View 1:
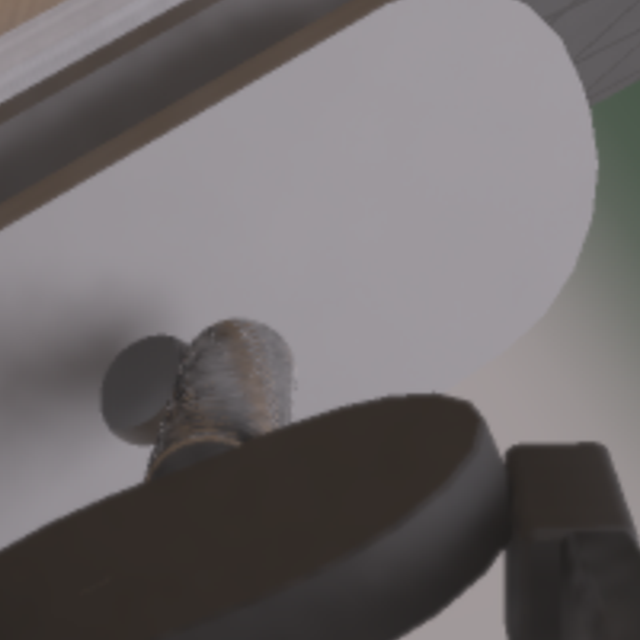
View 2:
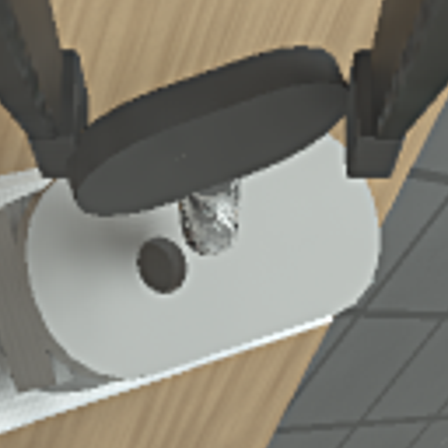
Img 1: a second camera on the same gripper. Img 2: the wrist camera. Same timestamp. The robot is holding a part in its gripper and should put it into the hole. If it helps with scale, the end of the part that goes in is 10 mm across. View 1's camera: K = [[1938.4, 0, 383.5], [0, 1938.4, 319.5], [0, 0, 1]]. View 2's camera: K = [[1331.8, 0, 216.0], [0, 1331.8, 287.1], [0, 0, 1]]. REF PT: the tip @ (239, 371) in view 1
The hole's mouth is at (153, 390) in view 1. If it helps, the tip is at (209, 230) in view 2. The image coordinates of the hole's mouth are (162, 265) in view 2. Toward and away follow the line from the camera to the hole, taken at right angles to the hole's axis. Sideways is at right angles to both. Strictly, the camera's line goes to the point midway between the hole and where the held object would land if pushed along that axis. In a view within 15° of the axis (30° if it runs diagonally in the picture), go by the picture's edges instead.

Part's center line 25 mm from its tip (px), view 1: (216, 473)
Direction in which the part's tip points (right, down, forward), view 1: [0.00, -0.27, 0.96]
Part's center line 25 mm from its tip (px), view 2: (208, 181)
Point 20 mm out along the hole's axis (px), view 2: (223, 243)
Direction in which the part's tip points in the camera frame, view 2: [0.00, 0.27, 0.96]
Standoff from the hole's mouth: 11.0 mm
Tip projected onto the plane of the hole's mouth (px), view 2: (176, 242)
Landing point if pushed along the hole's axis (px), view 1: (179, 336)

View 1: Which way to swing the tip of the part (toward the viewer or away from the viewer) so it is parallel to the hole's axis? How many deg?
29° toward

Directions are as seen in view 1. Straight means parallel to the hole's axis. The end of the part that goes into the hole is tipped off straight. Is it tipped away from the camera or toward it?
away

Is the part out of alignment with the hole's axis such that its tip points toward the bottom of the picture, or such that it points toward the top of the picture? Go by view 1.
Up

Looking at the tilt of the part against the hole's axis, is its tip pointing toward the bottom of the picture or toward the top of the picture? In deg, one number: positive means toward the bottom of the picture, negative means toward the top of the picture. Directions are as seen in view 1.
-18

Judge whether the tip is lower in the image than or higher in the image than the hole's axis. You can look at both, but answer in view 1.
Higher

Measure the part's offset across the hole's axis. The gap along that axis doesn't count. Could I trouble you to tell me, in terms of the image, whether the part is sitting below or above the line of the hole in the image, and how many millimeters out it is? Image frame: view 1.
Above, 5.4 mm
